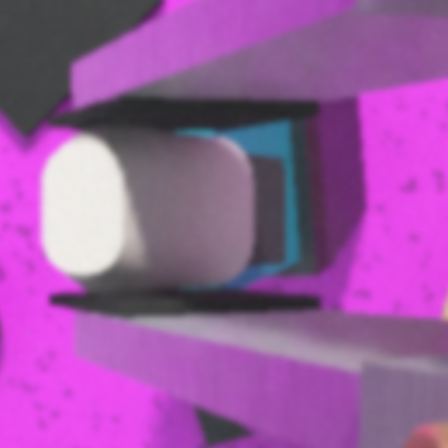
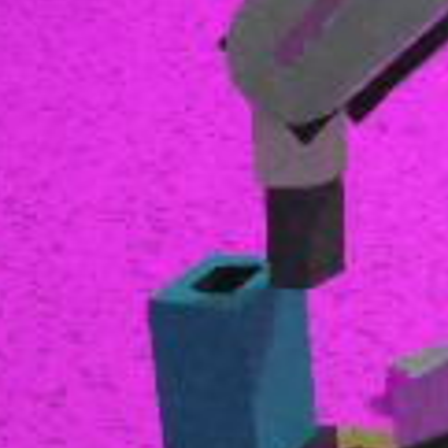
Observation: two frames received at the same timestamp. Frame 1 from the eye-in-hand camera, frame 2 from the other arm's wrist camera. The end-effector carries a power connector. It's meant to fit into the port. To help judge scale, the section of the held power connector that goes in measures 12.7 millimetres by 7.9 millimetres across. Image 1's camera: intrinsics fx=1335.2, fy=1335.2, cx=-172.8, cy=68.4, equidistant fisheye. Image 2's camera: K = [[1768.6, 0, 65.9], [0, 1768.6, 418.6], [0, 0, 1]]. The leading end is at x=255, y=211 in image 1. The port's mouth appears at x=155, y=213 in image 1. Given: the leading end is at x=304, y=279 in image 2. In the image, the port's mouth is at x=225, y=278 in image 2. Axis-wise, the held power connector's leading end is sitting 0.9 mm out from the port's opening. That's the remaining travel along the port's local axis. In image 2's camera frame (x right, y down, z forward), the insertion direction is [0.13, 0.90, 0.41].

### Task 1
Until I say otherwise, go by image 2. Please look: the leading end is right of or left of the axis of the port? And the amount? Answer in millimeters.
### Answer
12 mm right
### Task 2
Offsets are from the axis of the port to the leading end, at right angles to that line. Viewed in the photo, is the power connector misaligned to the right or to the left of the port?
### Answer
Right
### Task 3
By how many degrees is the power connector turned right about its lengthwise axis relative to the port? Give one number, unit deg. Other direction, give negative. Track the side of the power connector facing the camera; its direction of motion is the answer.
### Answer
-1
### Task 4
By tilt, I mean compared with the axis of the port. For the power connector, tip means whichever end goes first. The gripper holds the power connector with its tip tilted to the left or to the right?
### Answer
The tip is tilted to the left.
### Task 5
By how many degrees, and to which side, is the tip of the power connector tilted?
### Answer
3° to the left
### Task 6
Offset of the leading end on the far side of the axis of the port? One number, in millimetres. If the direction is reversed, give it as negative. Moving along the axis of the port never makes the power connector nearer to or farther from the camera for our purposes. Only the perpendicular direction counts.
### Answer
-7
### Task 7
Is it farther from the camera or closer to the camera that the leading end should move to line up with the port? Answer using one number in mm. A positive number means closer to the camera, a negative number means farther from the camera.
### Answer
-7
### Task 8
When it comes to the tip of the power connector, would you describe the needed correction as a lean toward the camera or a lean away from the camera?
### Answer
Away
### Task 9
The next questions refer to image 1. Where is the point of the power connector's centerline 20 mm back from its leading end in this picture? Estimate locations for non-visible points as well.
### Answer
x=192, y=210
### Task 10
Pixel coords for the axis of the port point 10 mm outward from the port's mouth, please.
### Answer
x=122, y=223
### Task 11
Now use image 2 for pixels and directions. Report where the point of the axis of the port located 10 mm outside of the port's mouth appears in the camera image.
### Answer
x=219, y=219
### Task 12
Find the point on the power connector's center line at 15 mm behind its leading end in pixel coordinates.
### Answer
x=301, y=184
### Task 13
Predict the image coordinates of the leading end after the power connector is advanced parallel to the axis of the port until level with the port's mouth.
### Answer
x=304, y=285
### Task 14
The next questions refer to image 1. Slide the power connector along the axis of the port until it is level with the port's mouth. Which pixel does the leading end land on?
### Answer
x=258, y=210
